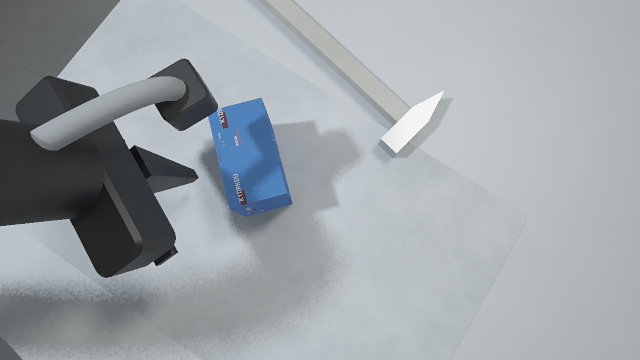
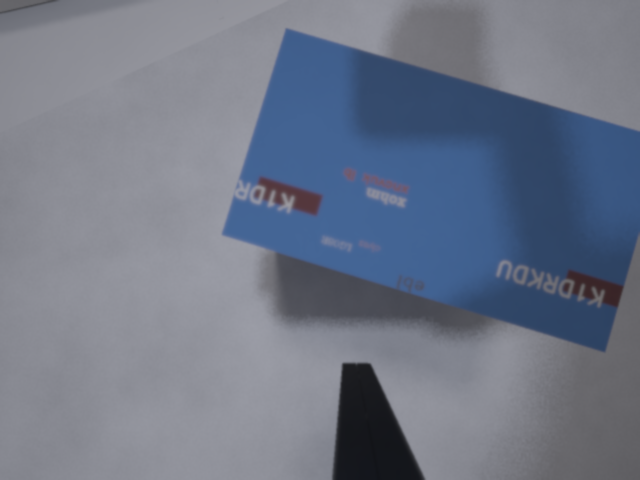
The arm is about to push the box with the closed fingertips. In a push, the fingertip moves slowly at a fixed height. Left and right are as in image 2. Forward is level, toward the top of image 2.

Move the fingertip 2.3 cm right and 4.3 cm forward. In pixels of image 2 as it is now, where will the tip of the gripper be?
(430, 230)

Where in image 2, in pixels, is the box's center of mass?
(401, 208)

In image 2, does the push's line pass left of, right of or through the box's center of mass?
Right of it

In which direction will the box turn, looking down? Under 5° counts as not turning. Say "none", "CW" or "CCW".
CCW

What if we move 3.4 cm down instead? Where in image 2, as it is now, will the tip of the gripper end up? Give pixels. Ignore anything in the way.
(347, 338)

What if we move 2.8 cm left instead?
(266, 369)
